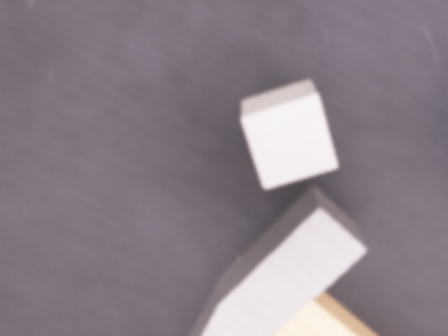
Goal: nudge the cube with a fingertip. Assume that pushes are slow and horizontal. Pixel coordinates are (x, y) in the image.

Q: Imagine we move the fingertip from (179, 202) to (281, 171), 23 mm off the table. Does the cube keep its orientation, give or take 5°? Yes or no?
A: No
